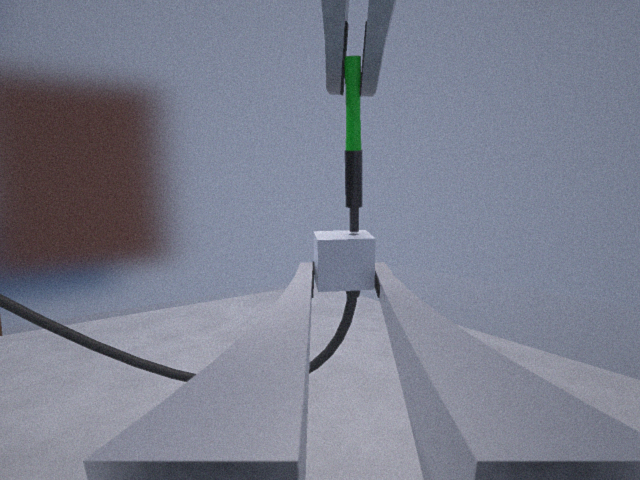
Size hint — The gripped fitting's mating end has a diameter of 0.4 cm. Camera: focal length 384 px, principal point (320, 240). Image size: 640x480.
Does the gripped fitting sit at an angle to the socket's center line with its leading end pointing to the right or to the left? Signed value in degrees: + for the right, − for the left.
1

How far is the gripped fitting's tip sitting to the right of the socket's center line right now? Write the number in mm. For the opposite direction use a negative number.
0.3

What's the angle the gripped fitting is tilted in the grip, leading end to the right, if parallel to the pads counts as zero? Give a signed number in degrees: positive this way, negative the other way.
5

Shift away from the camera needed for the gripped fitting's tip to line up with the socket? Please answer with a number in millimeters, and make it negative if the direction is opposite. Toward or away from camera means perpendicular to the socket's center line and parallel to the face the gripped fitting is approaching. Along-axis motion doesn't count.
-1.5

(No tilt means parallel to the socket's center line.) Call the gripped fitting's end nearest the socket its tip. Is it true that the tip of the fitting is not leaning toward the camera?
Yes

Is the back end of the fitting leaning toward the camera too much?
Yes
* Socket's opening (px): (353, 234)
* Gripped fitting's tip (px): (354, 231)
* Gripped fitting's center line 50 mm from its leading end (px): (353, 108)
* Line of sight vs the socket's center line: 79°
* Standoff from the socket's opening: 1.0 mm
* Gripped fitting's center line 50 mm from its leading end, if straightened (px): (355, 109)
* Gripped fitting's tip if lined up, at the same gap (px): (353, 232)
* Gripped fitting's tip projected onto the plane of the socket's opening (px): (354, 233)
